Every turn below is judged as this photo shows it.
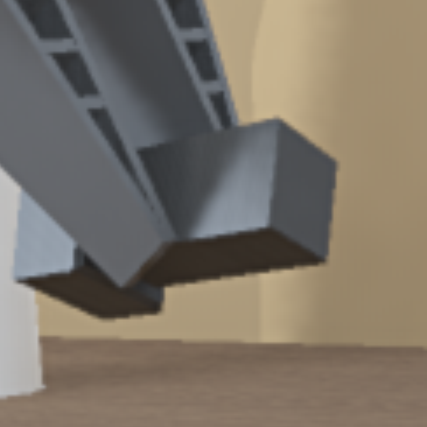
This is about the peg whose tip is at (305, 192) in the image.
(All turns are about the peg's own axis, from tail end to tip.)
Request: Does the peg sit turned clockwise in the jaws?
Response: yes
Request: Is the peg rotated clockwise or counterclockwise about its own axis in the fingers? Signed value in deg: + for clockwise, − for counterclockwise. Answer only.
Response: 28
